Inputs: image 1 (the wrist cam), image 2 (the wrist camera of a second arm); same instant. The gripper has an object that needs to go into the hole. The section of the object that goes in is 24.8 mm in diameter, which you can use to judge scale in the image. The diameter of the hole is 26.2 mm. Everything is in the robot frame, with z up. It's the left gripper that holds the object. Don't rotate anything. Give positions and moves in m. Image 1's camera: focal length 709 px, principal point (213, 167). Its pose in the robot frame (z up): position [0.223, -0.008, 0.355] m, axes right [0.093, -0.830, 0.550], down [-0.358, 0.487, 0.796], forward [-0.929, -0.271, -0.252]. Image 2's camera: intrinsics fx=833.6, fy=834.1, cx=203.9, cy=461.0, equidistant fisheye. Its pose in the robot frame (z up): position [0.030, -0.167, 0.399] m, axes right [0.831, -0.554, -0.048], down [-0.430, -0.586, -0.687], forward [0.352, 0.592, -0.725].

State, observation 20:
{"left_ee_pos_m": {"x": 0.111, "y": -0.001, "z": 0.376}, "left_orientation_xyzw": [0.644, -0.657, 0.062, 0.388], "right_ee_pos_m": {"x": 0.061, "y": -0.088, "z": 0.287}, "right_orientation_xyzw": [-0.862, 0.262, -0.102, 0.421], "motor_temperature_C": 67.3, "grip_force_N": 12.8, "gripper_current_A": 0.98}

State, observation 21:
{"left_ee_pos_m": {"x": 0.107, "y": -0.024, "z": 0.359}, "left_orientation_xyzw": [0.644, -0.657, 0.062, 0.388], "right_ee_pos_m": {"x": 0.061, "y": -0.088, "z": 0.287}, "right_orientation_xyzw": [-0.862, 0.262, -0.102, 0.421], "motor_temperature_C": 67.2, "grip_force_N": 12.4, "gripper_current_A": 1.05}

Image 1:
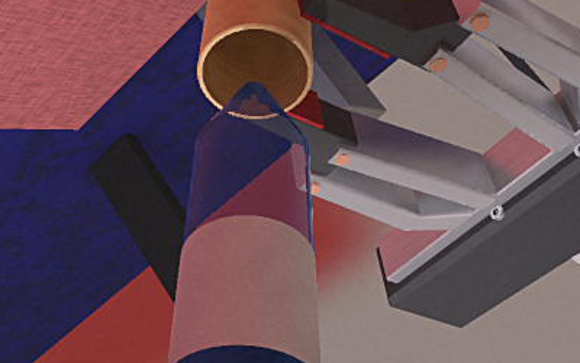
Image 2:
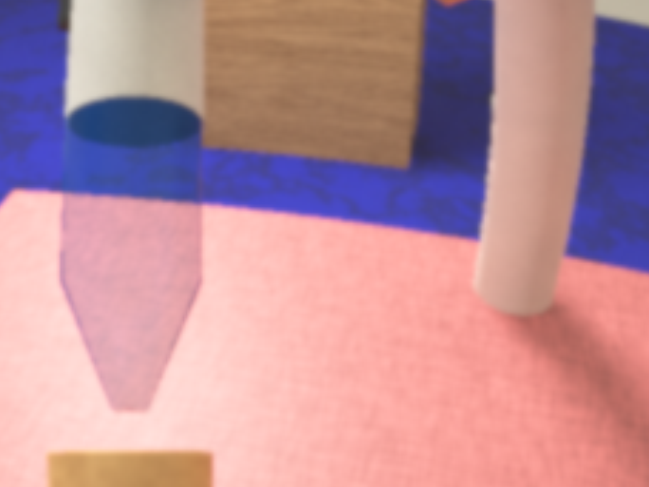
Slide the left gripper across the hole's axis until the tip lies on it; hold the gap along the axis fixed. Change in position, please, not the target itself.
{"x": 0.000, "y": 0.000, "z": 0.000}
